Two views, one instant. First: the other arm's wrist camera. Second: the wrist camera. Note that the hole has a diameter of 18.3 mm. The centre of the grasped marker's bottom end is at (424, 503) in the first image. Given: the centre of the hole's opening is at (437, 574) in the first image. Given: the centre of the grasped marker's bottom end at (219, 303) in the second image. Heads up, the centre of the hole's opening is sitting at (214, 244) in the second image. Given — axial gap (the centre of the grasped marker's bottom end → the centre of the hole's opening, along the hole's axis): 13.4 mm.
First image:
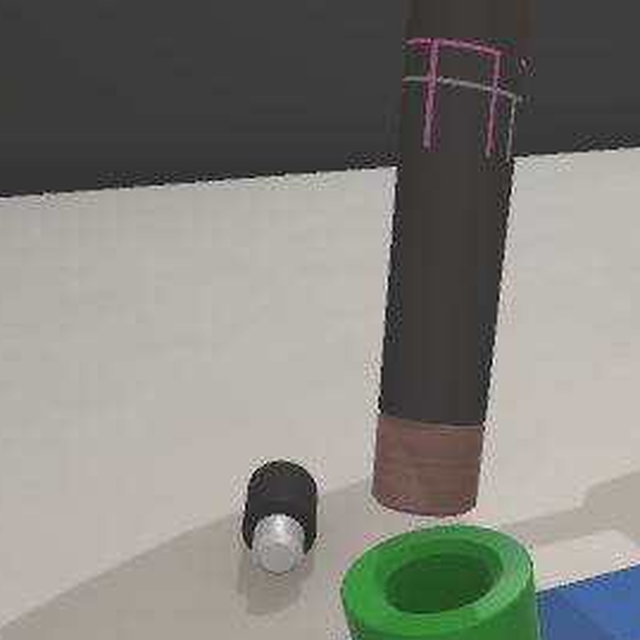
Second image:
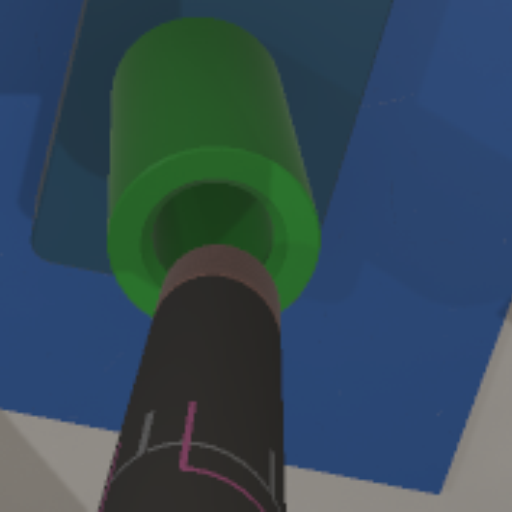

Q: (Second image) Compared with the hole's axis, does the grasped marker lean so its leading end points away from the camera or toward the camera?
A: away
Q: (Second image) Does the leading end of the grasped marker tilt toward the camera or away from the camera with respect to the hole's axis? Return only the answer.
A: away
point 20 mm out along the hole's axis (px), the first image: (418, 467)
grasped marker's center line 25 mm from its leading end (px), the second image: (210, 377)
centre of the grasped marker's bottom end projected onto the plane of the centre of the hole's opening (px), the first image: (436, 573)
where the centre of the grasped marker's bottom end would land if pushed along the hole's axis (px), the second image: (212, 244)
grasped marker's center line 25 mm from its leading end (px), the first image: (439, 344)
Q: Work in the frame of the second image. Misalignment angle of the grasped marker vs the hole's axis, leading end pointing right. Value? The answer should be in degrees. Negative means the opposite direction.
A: 4.7
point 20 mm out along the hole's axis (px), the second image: (224, 336)
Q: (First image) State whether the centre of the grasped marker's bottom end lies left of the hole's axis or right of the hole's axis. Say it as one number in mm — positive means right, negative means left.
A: 0
